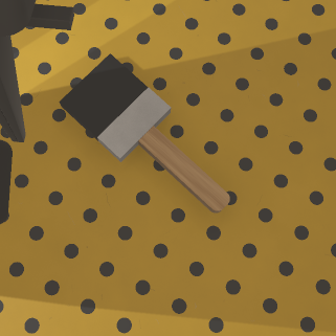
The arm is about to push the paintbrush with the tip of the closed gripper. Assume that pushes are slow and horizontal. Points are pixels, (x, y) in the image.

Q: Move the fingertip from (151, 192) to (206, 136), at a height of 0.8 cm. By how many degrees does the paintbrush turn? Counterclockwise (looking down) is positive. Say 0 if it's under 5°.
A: 32
